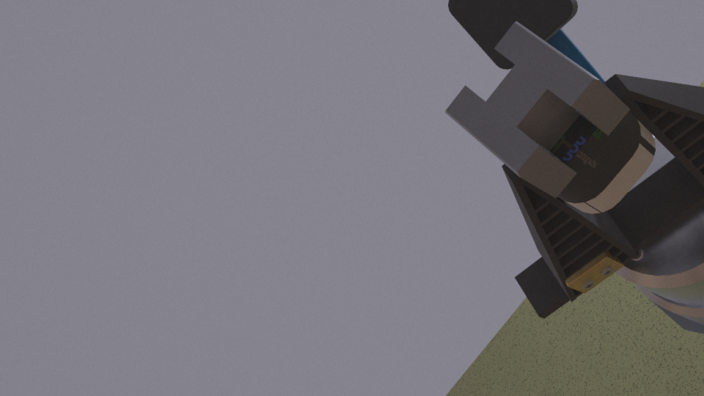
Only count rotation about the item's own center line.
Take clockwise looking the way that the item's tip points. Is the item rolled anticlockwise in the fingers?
No
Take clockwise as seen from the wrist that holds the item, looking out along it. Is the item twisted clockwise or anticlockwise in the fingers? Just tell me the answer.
Clockwise
